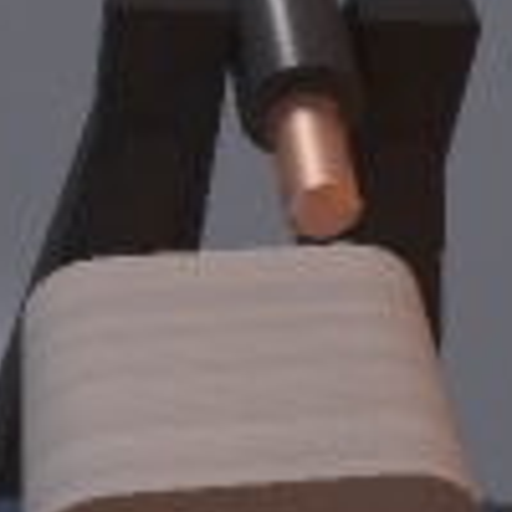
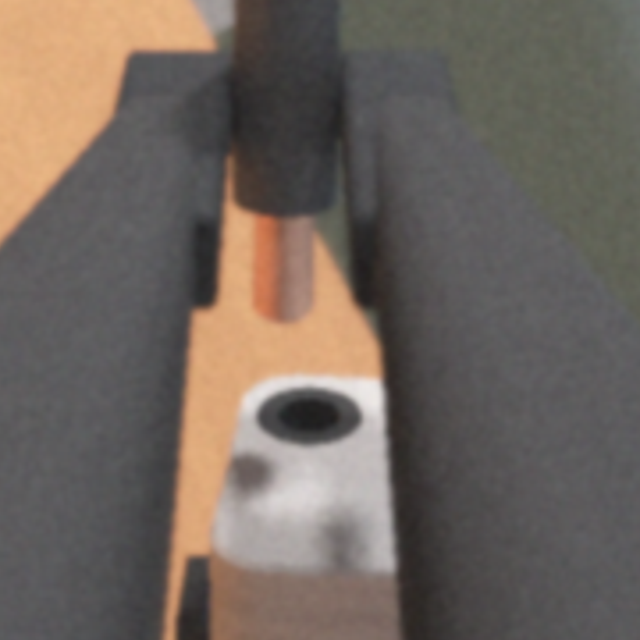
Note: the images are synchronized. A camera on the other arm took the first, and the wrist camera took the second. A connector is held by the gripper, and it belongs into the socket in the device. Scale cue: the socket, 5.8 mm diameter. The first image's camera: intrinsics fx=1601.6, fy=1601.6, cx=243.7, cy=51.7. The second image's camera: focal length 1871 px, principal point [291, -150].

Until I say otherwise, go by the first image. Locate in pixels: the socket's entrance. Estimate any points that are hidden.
[313, 322]
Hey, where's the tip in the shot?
[324, 219]
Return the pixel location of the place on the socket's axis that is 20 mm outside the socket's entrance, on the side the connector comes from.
[273, 130]
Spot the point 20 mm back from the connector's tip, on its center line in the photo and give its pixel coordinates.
[286, 34]
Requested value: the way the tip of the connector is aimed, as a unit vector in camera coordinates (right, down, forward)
[0.12, 0.66, -0.74]
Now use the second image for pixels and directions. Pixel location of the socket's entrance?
[309, 415]
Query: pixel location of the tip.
[283, 315]
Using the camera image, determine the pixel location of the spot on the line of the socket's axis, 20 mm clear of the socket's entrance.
[309, 215]
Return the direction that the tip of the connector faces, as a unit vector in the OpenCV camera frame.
[-0.01, 0.99, 0.17]
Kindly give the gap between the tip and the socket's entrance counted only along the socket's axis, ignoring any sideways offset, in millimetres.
10.2 mm
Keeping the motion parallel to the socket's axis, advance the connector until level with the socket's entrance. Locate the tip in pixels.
[283, 416]
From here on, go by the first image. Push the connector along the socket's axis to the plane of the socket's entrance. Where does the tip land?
[348, 324]
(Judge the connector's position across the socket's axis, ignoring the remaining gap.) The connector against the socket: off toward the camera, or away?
away
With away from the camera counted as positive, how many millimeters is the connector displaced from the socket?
0.8 mm
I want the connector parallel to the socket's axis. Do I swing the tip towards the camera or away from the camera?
Towards
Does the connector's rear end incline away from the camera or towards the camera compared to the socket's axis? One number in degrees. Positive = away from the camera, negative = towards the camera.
-5
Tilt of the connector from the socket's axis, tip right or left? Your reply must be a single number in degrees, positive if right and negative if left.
-1
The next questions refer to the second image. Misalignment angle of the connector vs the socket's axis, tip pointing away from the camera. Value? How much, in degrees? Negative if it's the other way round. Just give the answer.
-5
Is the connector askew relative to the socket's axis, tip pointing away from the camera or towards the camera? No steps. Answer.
Towards
